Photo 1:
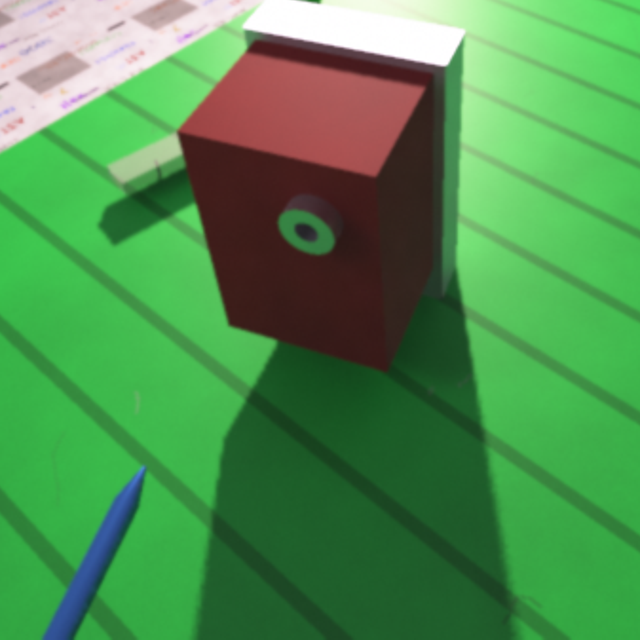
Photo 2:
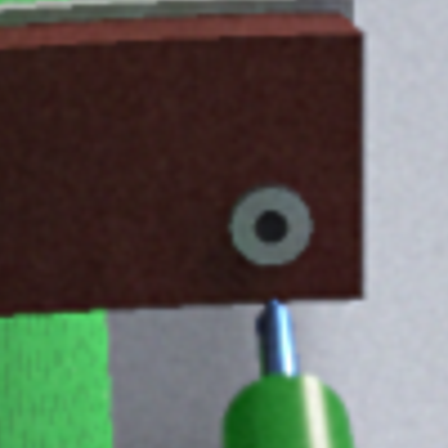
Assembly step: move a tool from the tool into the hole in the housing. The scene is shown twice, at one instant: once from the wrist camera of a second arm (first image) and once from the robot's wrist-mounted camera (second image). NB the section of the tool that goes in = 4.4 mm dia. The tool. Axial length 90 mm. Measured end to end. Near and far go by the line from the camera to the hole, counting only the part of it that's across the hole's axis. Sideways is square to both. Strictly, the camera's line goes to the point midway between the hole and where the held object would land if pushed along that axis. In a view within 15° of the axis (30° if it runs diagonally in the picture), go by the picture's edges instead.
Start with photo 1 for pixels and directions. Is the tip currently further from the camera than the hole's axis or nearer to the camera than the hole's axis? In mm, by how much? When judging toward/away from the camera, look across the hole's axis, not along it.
further, 5.9 mm
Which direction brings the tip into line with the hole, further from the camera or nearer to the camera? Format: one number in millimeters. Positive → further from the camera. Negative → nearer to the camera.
-5.9
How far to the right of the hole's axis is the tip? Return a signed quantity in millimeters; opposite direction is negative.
-2.9
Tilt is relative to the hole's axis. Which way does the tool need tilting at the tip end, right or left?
Right
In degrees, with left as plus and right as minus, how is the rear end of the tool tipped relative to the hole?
-5°
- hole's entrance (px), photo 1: (306, 232)
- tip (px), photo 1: (144, 467)
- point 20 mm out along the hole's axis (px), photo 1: (264, 302)
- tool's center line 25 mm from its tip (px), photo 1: (68, 618)
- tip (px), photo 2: (271, 301)
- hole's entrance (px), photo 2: (271, 227)
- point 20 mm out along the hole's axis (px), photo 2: (281, 260)
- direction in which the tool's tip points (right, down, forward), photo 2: [-0.04, -0.53, 0.85]
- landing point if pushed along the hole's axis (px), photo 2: (246, 197)
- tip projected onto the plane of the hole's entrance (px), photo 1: (286, 239)
